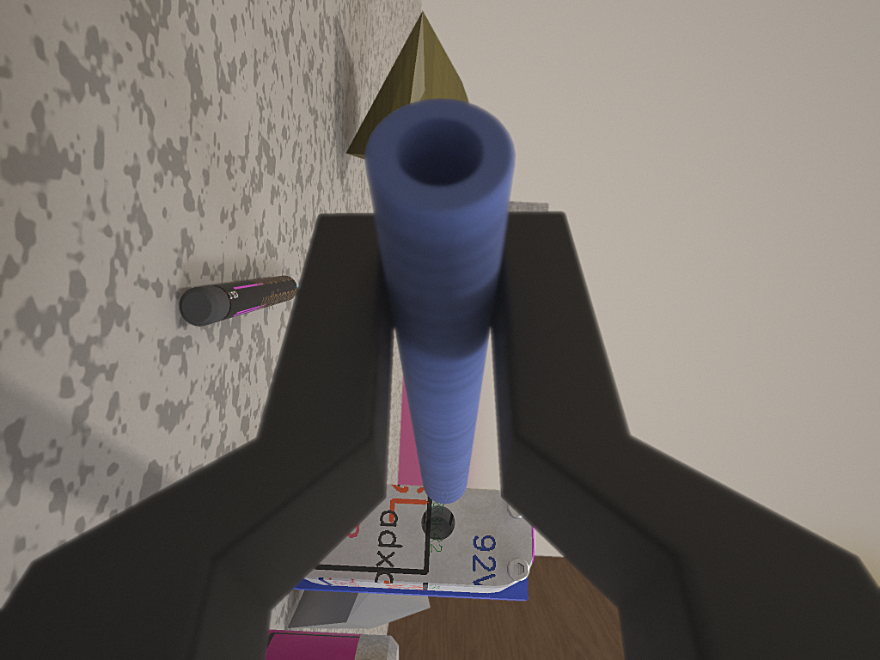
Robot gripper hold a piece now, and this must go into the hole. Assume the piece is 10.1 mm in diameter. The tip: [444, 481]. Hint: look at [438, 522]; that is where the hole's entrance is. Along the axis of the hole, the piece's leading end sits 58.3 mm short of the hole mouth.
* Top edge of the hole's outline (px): [438, 505]
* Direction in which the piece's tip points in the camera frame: [0.01, 0.42, 0.91]
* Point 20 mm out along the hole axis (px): [439, 511]
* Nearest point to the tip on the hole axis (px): [444, 481]
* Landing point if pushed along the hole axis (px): [438, 522]
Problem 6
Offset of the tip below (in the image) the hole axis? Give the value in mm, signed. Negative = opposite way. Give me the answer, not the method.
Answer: 0.0
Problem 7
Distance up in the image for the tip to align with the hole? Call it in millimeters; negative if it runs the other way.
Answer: 0.0
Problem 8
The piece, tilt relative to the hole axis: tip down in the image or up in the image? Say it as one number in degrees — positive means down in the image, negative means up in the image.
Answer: -1
